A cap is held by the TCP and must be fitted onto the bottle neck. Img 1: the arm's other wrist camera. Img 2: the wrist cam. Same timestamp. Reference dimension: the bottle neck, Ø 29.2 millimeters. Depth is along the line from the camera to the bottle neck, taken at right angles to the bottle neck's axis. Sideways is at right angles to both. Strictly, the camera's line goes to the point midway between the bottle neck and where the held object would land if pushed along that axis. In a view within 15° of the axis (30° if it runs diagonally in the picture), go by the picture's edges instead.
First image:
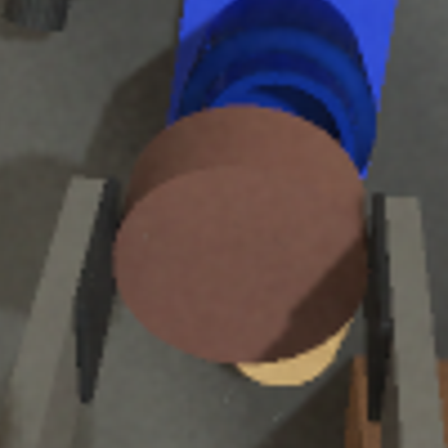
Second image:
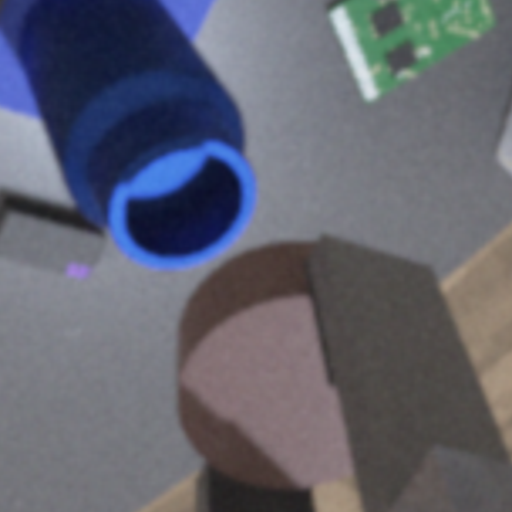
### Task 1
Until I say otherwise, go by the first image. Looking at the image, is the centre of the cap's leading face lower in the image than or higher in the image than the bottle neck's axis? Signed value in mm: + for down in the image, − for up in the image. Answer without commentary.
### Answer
-2.8
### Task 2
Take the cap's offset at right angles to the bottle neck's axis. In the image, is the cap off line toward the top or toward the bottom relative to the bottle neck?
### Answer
Toward the top
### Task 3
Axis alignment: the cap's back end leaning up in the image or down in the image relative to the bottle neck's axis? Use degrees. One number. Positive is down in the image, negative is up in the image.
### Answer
18
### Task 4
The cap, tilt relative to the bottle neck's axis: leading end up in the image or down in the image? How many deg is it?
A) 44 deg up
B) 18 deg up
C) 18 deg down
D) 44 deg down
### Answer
B
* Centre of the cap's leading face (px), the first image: [246, 205]
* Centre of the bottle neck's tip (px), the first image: [275, 149]
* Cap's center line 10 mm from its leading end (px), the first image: [242, 247]
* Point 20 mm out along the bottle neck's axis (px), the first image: [273, 181]
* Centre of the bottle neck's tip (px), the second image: [184, 207]
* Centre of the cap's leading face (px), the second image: [289, 337]
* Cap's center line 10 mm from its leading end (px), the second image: [296, 376]
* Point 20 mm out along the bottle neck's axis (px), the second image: [219, 270]
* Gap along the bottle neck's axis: 42.3 mm
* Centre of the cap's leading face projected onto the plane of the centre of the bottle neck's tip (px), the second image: [204, 192]
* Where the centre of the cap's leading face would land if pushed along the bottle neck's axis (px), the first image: [255, 133]
